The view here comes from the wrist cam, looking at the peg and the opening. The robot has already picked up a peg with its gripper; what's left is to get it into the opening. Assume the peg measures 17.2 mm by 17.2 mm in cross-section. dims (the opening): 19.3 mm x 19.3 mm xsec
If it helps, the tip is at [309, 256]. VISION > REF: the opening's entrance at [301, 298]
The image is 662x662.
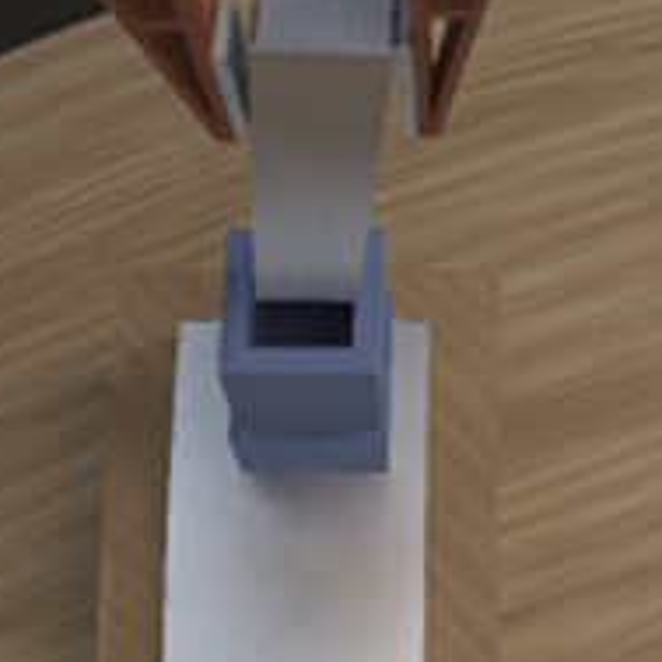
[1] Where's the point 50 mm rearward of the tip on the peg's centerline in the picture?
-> [318, 105]

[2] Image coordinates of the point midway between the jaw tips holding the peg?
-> [329, 109]

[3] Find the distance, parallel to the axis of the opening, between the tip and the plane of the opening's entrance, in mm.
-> 11 mm

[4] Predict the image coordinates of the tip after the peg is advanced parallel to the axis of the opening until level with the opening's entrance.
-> [312, 281]

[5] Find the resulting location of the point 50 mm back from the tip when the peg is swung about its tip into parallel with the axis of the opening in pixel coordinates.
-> [291, 109]

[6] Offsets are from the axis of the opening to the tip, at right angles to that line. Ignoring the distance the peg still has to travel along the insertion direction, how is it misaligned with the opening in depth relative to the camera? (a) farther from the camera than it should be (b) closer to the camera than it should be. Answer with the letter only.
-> a

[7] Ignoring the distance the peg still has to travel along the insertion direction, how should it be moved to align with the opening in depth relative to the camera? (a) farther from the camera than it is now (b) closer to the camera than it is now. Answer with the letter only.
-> b

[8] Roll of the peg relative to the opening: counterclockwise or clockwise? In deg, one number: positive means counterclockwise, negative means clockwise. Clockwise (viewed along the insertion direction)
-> 0

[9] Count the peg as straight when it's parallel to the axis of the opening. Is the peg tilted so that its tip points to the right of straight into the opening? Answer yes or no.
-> no

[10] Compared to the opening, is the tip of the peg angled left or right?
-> Left.

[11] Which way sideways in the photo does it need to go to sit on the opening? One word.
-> left

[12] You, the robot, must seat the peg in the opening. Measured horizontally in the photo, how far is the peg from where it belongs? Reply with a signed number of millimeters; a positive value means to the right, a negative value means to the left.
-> +2 mm
